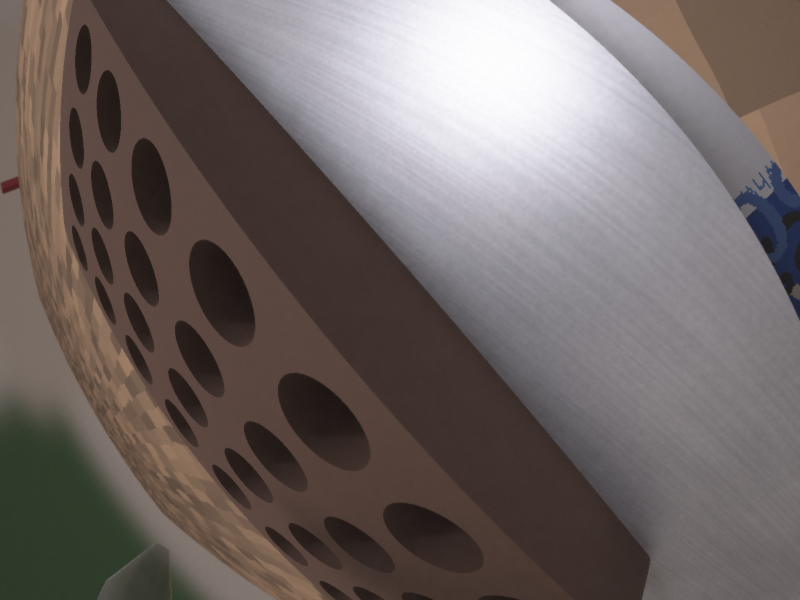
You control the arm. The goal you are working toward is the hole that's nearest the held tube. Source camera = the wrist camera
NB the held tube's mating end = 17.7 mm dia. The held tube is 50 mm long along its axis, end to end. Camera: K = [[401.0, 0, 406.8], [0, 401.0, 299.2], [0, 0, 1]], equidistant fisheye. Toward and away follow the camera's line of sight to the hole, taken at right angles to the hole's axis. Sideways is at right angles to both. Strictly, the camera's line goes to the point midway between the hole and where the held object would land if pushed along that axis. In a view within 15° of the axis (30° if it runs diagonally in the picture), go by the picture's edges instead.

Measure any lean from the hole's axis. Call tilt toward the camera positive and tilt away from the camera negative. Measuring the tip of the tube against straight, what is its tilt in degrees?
-22°

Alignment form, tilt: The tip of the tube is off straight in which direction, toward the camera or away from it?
The tip is off straight by 22° away from the camera.

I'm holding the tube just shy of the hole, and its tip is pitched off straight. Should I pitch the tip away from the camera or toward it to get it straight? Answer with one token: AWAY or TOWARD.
TOWARD

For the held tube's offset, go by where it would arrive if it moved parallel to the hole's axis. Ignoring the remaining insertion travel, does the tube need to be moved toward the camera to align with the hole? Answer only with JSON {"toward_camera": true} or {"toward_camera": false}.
{"toward_camera": false}

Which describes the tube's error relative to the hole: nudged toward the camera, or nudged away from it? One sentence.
It's nudged toward the camera.

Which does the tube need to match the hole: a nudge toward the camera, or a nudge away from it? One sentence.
It needs a nudge away from the camera.

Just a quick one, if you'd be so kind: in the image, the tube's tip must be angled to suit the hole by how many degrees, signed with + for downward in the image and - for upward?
+22°
